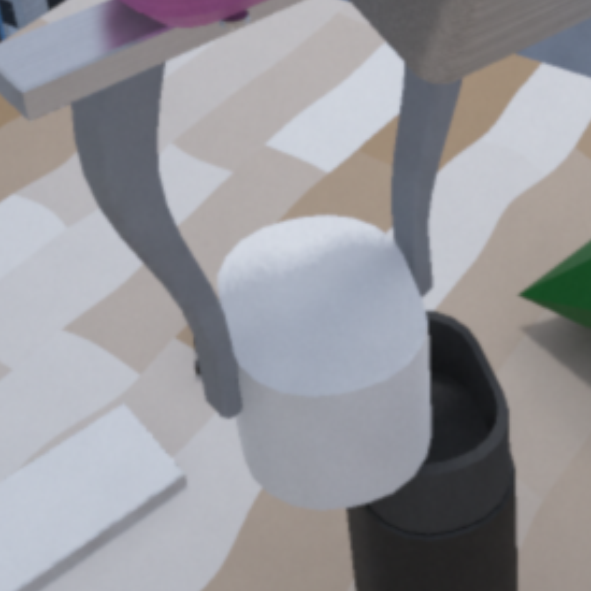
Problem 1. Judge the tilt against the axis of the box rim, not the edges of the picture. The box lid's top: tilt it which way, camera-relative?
Toward the camera.
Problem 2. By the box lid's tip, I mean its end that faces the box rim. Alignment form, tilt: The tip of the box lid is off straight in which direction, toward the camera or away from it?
The tip is off straight by 2° toward the camera.
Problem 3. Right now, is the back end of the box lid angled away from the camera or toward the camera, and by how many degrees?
Away from the camera, 2 degrees
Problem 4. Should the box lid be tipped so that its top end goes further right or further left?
left
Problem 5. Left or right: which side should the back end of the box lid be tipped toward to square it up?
Left
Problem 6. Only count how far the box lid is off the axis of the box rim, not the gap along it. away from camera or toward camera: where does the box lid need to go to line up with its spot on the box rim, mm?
away from camera, 4 mm
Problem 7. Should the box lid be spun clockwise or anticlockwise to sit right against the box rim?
anticlockwise
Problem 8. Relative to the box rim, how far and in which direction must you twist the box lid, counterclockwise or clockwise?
Twist it 2° counterclockwise.
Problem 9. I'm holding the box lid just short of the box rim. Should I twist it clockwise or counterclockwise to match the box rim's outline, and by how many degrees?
Counterclockwise, 2 degrees.
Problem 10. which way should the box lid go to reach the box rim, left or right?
right
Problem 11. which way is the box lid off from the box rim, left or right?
left
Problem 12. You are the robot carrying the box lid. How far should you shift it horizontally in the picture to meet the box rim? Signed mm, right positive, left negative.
+20 mm
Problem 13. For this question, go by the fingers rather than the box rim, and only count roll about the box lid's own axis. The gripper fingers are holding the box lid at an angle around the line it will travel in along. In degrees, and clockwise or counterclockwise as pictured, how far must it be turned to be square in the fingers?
24 degrees, counterclockwise
